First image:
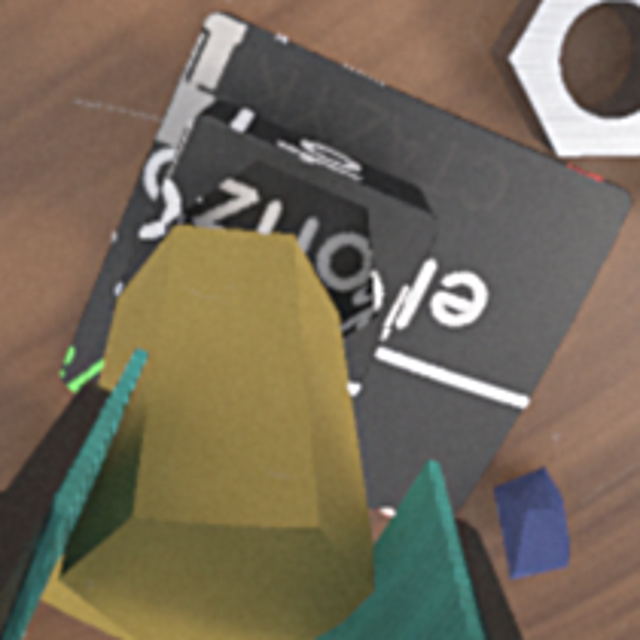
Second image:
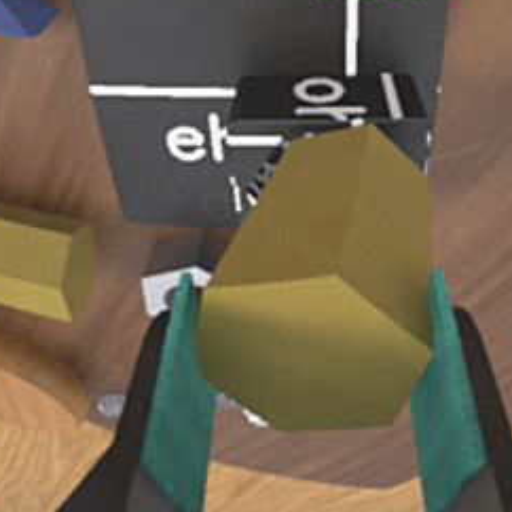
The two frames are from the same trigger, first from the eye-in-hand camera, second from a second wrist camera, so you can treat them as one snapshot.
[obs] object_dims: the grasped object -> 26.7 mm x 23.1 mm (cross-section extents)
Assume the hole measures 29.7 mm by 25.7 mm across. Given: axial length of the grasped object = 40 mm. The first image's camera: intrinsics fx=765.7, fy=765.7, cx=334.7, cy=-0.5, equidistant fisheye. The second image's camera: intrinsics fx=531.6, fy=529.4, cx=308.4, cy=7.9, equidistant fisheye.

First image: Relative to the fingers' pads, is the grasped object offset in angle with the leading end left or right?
left
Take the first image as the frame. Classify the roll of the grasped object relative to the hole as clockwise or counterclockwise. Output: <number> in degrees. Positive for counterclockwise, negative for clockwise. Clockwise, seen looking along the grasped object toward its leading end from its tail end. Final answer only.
+18
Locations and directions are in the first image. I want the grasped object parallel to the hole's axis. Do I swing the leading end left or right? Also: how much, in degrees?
right, 8 degrees
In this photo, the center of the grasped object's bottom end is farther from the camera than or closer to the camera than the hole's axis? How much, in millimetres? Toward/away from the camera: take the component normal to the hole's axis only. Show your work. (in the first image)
The first image: leading end at [228, 308], hole at [271, 272]
The second image: leading end at [350, 194], hole at [328, 190]
Let g be the gap along the axis, d the offset away from the first image's camera, and s the offset to the right in the first image
s ≈ -4.0 mm
In the first image it looks 5.3 mm out along the axis: 0.35 g + 0.94 d + 0.05 s = 5.3
In the second image it looks 0.9 mm out along the axis: 0.67 g - 0.74 d + 0.09 s = 0.9
Solving: g = 5.9 mm, d = 3.6 mm
Final answer: farther, 3.6 mm
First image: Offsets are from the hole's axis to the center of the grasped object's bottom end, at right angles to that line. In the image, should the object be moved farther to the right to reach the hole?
Yes
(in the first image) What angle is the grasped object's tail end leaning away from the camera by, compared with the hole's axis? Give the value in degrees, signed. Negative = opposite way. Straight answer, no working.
+15
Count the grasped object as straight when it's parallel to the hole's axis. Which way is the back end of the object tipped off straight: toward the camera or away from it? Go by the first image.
The back end is tipped away from the camera.
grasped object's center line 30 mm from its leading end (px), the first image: [222, 508]
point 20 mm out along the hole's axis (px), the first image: [258, 338]
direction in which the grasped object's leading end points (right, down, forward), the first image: [-0.09, -0.28, 0.95]
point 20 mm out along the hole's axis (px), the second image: [332, 275]
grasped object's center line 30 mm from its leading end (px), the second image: [319, 309]
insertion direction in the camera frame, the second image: [0.00, -0.37, 0.93]
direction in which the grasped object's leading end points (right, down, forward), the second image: [0.19, -0.14, 0.97]
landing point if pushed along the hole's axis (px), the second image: [347, 171]
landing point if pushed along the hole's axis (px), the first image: [234, 290]
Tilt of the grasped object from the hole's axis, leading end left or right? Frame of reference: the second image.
right
